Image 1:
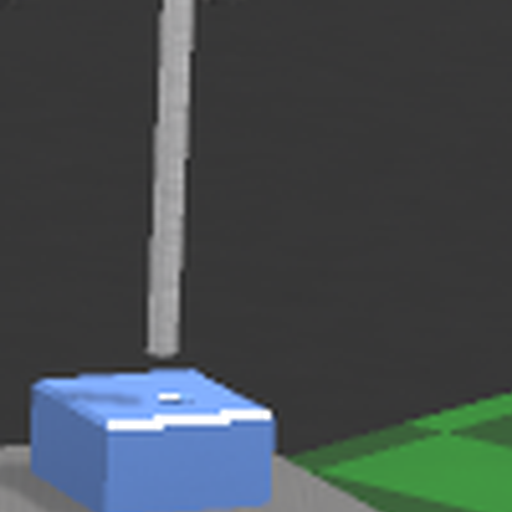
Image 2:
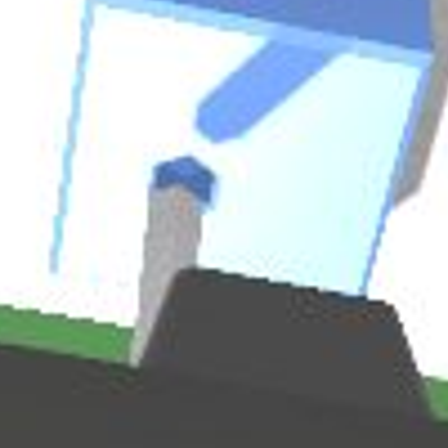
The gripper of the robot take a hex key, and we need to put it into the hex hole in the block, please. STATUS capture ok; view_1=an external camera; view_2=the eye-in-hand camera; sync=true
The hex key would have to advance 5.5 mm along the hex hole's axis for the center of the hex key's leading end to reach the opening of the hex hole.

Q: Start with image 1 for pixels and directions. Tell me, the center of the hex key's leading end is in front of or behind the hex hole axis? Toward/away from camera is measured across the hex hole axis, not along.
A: In front
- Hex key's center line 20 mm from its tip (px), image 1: [170, 171]
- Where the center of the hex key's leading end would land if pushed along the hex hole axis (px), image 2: [179, 155]
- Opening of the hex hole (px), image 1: [174, 400]
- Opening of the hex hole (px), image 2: [184, 187]
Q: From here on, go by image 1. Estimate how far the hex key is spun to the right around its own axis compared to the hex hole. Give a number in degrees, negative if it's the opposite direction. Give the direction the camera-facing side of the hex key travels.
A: 0
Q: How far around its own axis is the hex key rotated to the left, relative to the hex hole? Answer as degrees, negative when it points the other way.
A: 0
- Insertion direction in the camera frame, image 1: [-0.04, 0.97, 0.24]
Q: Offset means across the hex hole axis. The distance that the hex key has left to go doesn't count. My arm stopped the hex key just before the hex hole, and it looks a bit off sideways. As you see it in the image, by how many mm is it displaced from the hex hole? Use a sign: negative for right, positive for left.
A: +1.6 mm
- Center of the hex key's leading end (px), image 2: [174, 208]
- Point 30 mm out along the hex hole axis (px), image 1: [187, 128]
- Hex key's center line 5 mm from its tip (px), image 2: [170, 259]
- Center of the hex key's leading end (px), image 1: [161, 353]
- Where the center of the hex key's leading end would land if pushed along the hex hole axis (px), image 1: [159, 402]
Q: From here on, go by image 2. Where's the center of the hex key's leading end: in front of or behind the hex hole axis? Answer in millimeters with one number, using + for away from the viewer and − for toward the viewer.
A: -2.2
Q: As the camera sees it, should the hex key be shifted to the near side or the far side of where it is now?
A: the far side
